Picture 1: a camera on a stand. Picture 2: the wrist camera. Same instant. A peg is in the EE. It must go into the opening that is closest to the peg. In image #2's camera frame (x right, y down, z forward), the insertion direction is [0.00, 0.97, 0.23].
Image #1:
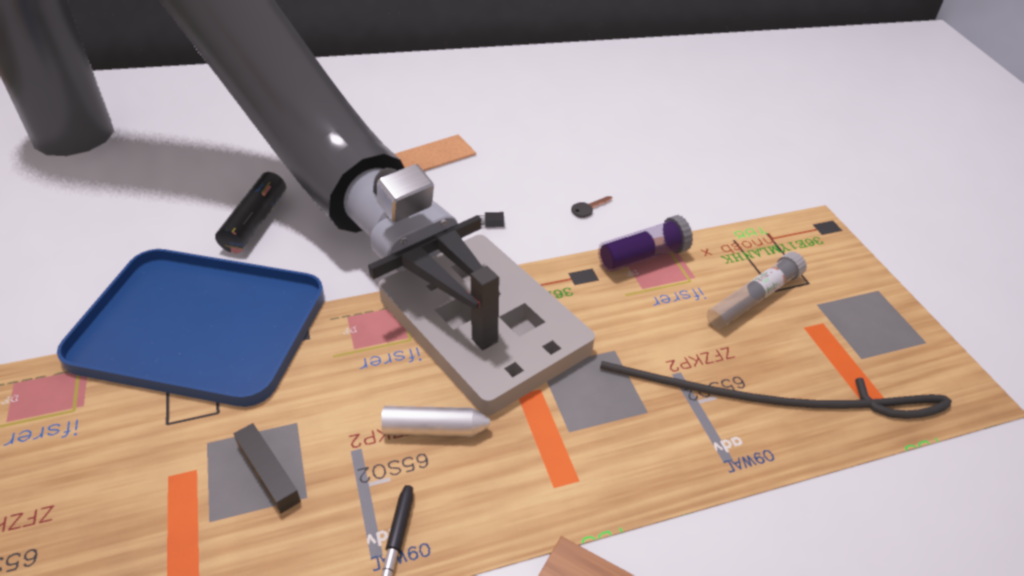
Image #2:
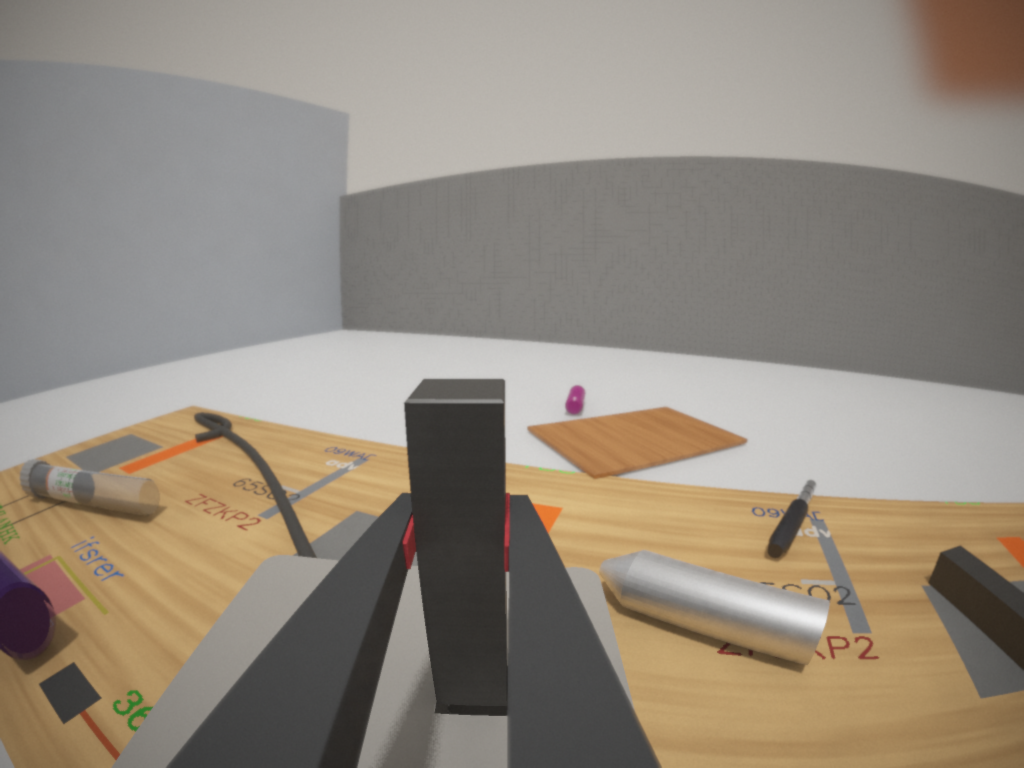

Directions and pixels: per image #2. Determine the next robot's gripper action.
It's lined up and straight, so push it straight in.
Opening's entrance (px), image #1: [484, 340]
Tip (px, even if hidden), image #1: [484, 338]
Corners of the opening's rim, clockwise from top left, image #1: [470, 338], [487, 329], [499, 341], [482, 350]
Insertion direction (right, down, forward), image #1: [-0.02, 0.72, 0.70]
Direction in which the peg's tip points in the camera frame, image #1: [-0.02, 0.72, 0.70]
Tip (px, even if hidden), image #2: [473, 682]
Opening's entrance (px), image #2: [473, 689]
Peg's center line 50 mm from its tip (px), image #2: [461, 468]
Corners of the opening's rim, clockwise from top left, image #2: [442, 663], [508, 665], [508, 715], [434, 713]
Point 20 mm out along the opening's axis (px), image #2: [468, 622]
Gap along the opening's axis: 2.0 mm
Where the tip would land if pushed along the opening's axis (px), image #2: [474, 687]
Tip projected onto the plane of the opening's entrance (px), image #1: [484, 340]
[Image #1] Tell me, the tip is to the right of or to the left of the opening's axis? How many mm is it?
Right, 0.1 mm
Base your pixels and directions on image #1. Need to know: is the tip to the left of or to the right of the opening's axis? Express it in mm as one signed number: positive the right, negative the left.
+0.1
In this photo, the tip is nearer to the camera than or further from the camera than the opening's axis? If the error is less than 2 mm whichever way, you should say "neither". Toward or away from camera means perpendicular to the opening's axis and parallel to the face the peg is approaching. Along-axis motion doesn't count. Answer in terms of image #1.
neither
